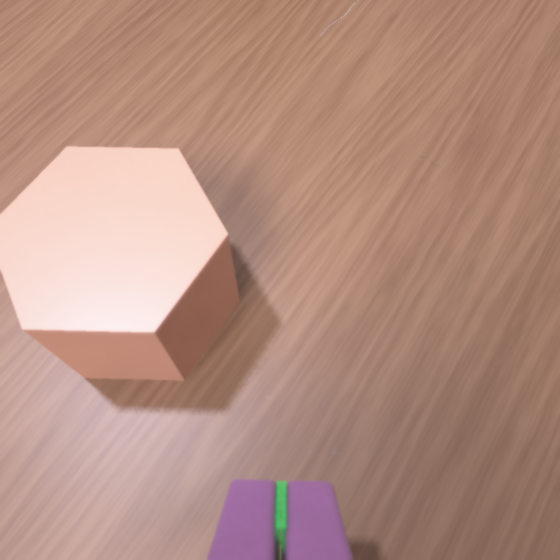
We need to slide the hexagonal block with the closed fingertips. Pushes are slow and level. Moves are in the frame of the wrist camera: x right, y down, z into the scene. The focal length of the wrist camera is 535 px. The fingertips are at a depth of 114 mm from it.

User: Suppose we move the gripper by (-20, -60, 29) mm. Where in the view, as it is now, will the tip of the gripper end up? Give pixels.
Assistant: (205, 240)

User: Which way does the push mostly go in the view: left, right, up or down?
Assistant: up

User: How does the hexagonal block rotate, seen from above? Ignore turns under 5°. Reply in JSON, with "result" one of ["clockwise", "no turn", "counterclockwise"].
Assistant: {"result": "counterclockwise"}
